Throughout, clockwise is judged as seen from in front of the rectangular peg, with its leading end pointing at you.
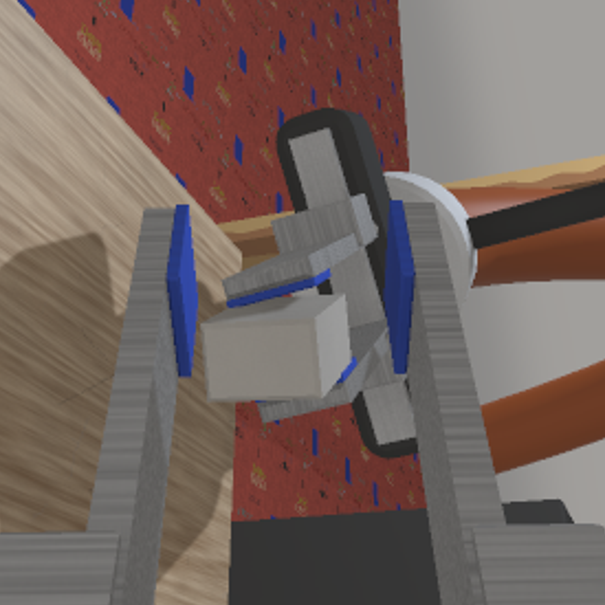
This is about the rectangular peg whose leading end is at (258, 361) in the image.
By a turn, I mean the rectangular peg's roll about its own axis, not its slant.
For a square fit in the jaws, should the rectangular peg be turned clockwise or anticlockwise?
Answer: anticlockwise
